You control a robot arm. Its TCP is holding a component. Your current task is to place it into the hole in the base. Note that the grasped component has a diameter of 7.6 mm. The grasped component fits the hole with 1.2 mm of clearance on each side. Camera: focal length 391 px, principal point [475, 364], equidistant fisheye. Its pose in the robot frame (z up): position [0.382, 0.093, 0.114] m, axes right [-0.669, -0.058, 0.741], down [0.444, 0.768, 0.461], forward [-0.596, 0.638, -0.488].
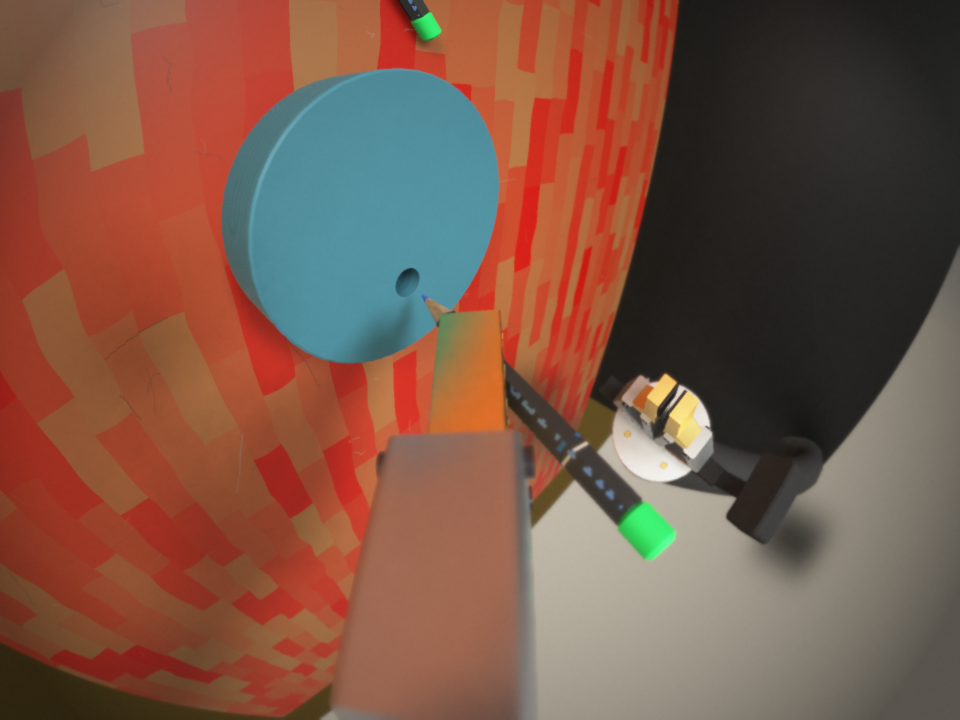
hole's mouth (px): [407, 282]
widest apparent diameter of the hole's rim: 31 px
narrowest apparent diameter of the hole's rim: 21 px
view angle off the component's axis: 37 deg
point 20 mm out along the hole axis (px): [451, 305]
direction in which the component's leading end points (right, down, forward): [-0.52, -0.56, 0.65]
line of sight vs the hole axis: 46 deg
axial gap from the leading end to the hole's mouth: 6.2 mm
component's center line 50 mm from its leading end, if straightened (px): [556, 369]
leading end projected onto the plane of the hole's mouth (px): [409, 288]

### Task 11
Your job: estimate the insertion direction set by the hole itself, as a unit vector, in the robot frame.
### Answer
[0.00, 0.00, -1.00]

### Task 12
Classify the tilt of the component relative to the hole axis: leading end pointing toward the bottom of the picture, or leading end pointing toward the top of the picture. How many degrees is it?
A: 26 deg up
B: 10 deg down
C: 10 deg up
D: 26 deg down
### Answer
C

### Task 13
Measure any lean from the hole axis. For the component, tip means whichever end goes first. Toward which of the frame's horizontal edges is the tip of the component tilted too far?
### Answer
Toward the top edge

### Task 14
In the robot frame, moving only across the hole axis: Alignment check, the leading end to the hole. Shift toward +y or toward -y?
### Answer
-y

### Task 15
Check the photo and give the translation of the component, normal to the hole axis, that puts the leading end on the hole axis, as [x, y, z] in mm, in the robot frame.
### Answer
[0.8, -2.5, 0.0]

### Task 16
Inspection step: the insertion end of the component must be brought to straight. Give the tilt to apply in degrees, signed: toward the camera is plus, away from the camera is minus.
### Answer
13°

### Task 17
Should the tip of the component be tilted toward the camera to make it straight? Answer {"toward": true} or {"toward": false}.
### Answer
{"toward": true}

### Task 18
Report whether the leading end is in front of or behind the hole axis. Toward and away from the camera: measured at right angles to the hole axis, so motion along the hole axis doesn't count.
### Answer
behind
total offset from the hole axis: 2.6 mm
